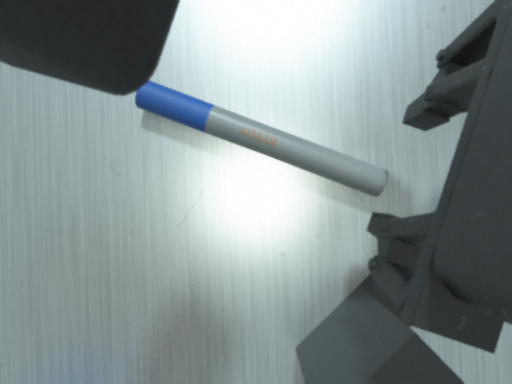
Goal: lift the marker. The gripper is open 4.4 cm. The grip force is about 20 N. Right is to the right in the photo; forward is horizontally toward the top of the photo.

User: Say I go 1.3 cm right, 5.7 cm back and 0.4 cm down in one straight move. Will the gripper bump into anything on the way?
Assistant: Yes
